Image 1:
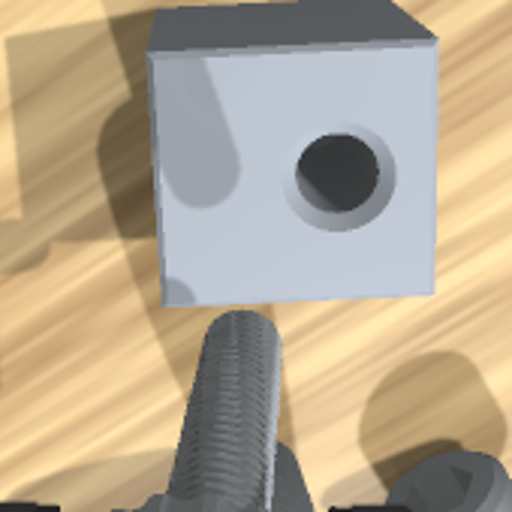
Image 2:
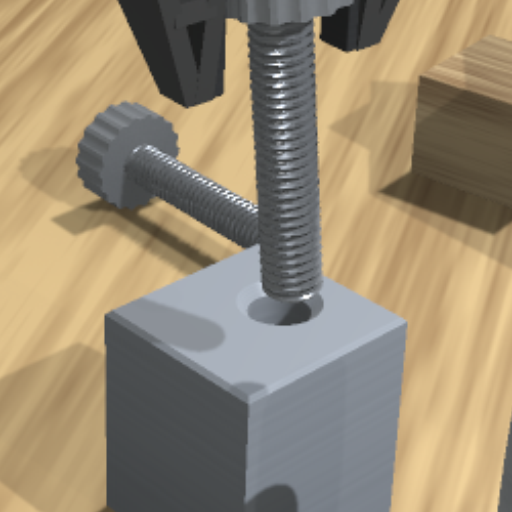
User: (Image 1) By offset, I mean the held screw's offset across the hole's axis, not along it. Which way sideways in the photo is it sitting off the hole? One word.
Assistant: left
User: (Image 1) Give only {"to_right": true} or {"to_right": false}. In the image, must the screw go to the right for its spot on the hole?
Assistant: {"to_right": true}
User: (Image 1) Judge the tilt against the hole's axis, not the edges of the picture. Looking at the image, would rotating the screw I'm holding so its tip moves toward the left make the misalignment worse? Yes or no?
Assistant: No
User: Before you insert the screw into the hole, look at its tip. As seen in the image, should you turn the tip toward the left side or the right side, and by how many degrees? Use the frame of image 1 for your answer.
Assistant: The left side, 6 degrees
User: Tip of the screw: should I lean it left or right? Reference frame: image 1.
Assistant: Left.
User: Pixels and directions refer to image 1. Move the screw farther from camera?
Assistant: No
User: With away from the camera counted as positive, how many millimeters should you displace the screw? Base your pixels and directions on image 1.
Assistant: -13 mm
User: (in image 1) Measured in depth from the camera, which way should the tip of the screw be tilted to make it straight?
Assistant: Toward the camera
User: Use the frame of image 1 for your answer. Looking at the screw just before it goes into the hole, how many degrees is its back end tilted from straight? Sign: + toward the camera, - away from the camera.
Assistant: +2°
